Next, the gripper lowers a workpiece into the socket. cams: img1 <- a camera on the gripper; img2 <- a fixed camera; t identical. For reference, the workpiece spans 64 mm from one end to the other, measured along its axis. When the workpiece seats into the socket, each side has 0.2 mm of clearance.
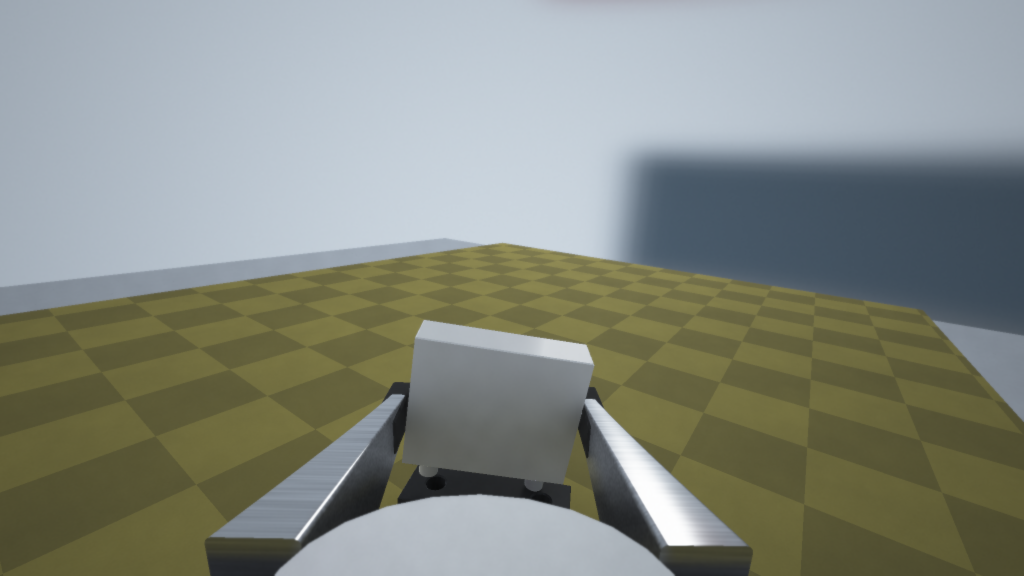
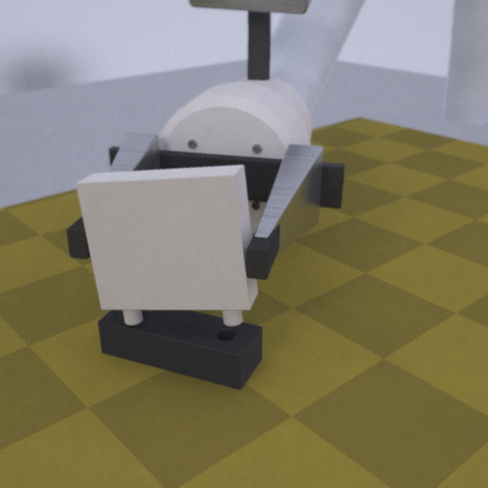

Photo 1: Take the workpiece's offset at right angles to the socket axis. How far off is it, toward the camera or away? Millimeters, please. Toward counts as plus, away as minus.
-4 mm
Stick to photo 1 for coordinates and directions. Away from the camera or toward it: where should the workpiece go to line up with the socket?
Toward it
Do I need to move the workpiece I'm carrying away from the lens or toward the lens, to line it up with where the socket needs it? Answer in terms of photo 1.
I need to move it toward the lens.
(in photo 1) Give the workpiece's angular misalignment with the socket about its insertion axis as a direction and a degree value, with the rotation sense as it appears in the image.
anticlockwise 10.8 deg
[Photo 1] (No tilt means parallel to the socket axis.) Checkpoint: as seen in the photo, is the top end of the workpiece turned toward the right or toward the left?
right
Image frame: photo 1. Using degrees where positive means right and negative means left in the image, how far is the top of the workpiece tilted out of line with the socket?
6.6°
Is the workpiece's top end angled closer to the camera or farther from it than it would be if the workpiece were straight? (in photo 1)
It's angled closer to the camera.
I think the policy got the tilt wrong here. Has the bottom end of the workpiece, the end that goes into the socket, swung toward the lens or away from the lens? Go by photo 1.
away
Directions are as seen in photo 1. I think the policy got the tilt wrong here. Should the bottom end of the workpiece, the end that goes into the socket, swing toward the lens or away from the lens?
toward
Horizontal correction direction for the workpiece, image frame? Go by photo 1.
right
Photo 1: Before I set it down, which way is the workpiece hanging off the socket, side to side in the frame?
Left
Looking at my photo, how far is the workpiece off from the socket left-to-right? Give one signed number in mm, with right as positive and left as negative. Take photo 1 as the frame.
-3 mm
